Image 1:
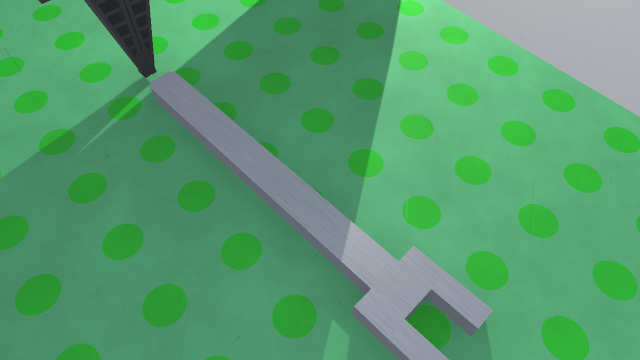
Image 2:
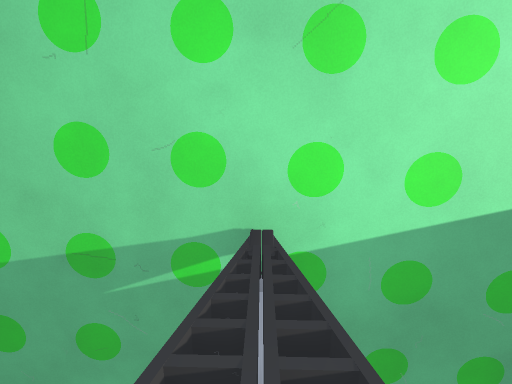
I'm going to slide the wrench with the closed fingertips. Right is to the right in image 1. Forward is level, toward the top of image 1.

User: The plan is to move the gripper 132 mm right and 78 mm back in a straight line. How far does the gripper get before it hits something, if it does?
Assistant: About 18 mm
